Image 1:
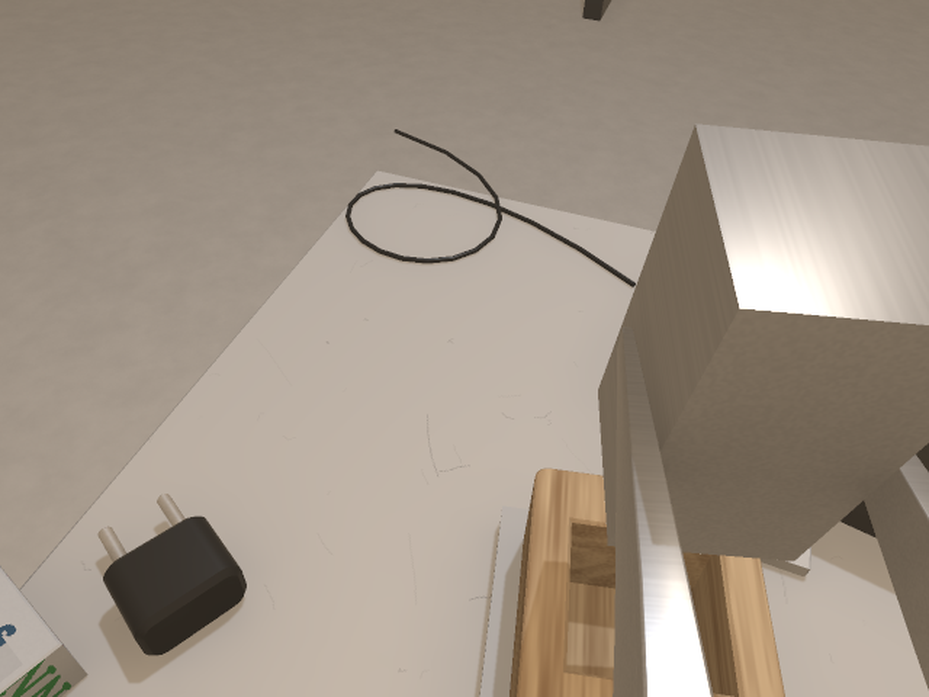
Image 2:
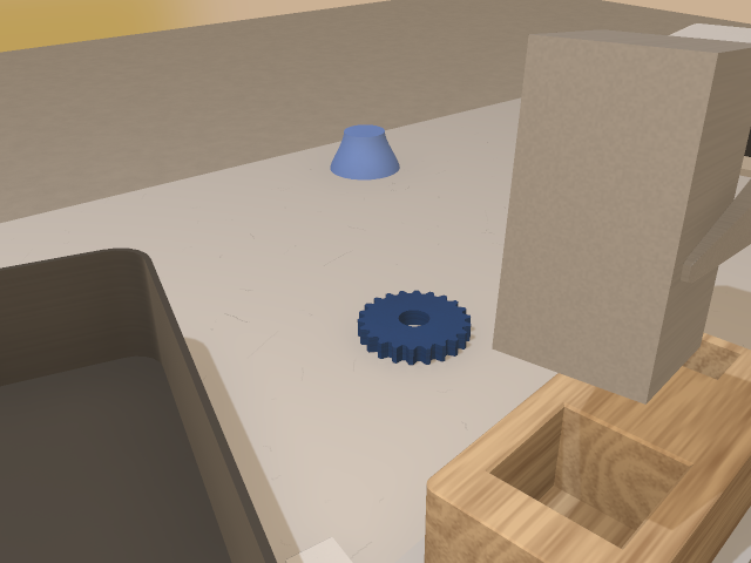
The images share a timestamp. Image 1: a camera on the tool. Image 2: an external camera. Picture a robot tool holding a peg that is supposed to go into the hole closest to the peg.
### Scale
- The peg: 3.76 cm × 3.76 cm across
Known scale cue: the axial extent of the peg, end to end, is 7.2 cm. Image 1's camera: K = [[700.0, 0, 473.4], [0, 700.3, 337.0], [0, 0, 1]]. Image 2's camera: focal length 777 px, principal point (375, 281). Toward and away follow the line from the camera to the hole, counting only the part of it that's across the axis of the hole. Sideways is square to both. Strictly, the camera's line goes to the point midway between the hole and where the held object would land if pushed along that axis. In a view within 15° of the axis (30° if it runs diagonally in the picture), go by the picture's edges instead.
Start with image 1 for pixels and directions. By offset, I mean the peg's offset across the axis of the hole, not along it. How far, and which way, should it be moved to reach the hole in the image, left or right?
4 mm right
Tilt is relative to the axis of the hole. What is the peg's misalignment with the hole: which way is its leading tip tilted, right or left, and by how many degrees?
Left, 5 degrees
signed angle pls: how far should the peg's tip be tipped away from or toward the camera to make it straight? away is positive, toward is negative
-6°
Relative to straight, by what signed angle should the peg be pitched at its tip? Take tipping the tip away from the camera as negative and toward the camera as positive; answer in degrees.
+6°
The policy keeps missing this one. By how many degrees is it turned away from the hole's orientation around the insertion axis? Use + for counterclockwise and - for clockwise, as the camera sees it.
5°
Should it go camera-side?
Yes.
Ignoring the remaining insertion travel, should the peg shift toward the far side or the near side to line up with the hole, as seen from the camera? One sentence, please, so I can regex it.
It should shift toward the near side.
